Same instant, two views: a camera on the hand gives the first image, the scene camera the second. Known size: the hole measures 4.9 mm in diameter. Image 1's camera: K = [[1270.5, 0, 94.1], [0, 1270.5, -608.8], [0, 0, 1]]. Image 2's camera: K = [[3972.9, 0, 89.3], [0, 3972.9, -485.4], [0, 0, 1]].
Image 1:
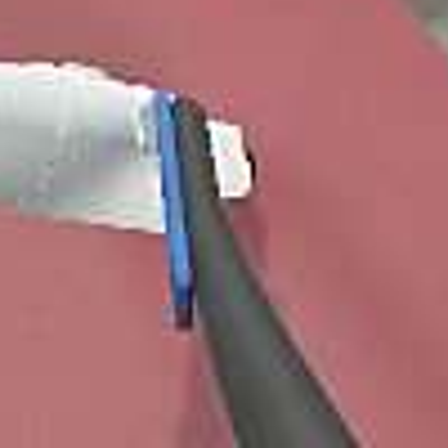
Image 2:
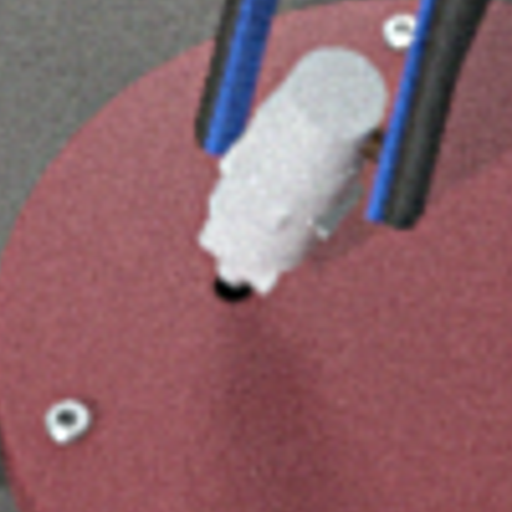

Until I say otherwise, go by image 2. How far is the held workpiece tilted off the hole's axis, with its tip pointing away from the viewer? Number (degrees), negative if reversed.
15
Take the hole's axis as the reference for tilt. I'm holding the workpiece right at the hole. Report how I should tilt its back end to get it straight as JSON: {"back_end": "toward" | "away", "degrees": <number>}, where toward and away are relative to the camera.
{"back_end": "away", "degrees": 15}
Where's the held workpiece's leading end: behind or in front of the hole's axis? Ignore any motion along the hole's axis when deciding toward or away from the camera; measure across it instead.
behind
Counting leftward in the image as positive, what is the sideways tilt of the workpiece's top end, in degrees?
-15°
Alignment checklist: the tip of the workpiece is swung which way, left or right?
left
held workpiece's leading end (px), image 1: [237, 175]
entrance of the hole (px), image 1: [235, 167]
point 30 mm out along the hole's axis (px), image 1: [160, 121]
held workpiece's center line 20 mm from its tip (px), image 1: [132, 156]
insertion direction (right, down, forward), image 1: [0.34, 0.60, 0.72]
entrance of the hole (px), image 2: [233, 286]
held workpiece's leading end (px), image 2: [235, 268]
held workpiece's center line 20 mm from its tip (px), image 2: [275, 200]
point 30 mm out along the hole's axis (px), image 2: [226, 126]
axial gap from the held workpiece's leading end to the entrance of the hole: 2.0 mm
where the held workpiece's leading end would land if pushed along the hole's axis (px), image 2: [236, 278]
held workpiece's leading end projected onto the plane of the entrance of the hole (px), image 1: [241, 178]
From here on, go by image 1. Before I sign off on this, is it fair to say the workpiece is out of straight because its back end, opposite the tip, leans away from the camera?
Yes
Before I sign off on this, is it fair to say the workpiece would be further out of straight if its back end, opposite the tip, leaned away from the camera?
Yes
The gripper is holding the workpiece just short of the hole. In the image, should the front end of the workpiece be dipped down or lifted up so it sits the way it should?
down
